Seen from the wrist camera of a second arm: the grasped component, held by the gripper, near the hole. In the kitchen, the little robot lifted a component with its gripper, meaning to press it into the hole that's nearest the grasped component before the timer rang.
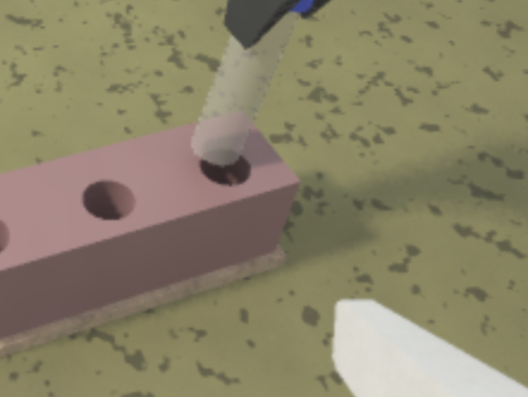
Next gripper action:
Swing the component's back end 6.0° left and 9.0° closer to the camera, pivoting on its bottom. Shift the component 5.1 mm right and 2.7 mm closer to the camera. Then slide it straight in.
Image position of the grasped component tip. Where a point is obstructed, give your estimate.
(213, 151)
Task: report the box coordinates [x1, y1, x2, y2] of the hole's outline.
[199, 148, 251, 185]
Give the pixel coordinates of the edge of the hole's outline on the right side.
(251, 173)
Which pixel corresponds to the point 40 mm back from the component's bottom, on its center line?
(253, 52)
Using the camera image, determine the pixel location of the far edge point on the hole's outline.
(229, 149)
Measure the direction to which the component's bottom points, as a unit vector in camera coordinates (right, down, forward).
[-0.18, 0.76, 0.63]
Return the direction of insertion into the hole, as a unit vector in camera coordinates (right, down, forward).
[-0.03, 0.69, 0.72]
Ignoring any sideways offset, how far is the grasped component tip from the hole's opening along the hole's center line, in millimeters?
3.1 mm
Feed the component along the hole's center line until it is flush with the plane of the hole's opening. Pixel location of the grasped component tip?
(212, 157)
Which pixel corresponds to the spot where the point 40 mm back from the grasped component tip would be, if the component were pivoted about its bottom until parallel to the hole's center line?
(237, 59)
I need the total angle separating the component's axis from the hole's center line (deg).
10.8°
